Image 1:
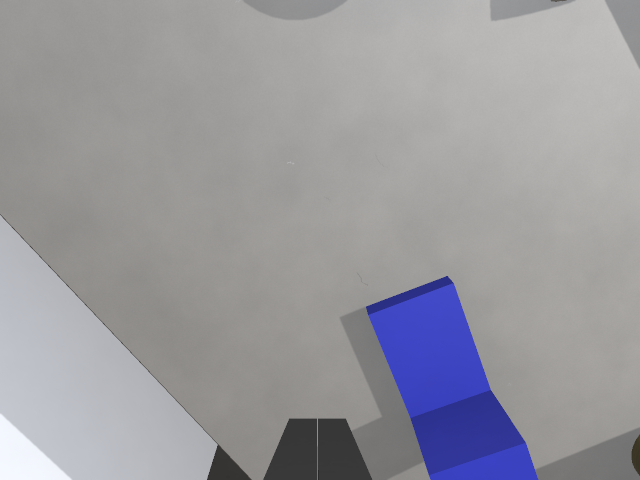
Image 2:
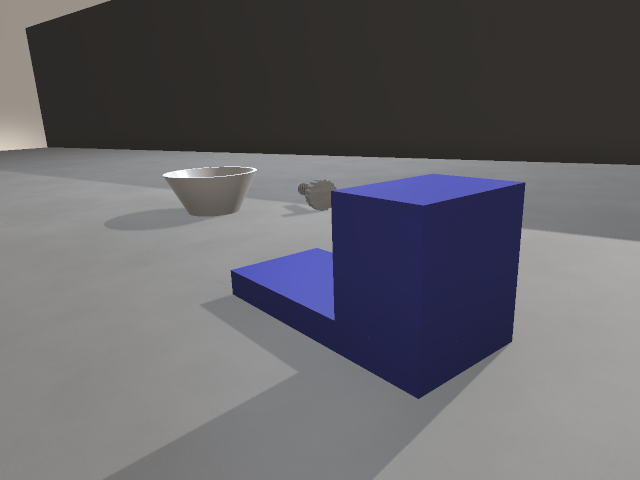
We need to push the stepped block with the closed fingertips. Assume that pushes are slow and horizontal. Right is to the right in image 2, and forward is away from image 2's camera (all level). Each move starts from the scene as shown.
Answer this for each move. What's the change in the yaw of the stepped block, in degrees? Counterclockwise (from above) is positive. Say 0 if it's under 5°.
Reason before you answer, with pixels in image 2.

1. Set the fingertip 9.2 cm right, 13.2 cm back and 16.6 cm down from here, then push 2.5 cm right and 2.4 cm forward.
Center of mass: (390, 277)
Path: (332, 363) to (403, 325)
Looking along the push, its line passes 1.7 cm right of the center of mass.
Pushing on the right turns it counterclockwise.
Answer: 19

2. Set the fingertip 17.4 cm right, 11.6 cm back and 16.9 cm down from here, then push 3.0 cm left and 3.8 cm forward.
Center of mass: (390, 277)
Path: (576, 336) to (453, 296)
Looking along the push, its line passes 2.6 cm right of the center of mass.
Pushing on the right turns it counterclockwise.
Answer: 25
